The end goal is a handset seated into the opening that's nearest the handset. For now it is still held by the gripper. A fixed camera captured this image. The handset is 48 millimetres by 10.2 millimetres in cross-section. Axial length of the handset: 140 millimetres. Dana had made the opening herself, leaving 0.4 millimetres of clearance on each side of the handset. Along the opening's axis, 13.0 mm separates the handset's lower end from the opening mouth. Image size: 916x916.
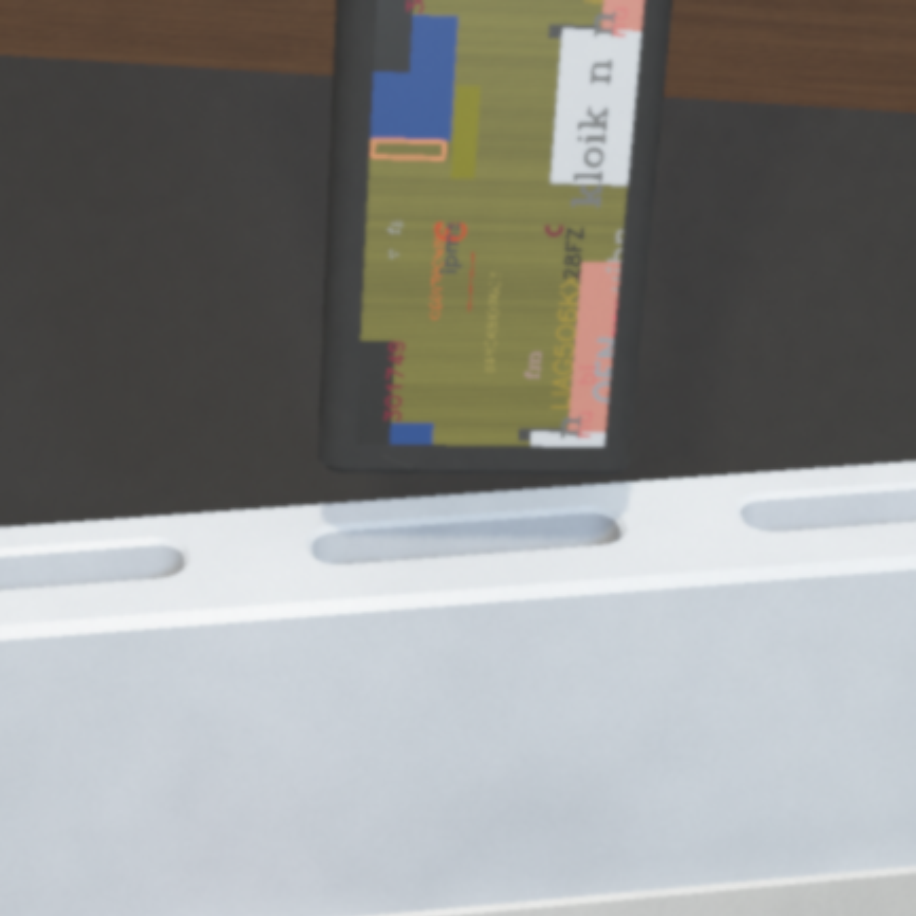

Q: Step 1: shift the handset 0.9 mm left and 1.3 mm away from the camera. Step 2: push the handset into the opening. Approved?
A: Not yet. Tilt the handset's tail end 3.2 degrees left and 10.1 degrees towards the camera, pivoting on its tip. Then make that move, and push it straight in.
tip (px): x=473, y=465
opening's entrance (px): x=467, y=534
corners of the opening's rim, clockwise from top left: x=308, y=528, x=612, y=506, x=627, y=540, x=315, y=564
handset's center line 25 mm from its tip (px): x=484, y=306
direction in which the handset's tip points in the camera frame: [-0.06, 0.92, 0.39]
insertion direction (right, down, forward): [0.01, 0.84, 0.54]
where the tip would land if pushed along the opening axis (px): x=472, y=539
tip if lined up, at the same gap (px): x=467, y=461
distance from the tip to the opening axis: 1.6 mm
